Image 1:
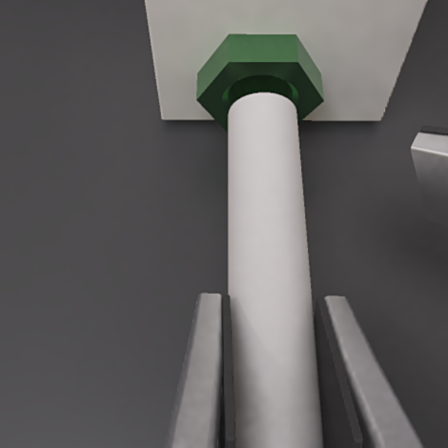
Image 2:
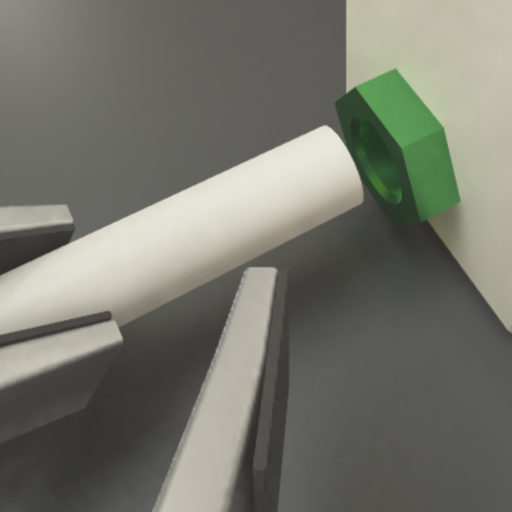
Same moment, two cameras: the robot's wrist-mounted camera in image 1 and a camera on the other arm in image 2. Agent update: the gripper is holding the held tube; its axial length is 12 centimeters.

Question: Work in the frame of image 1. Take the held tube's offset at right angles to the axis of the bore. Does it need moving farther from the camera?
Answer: Yes.
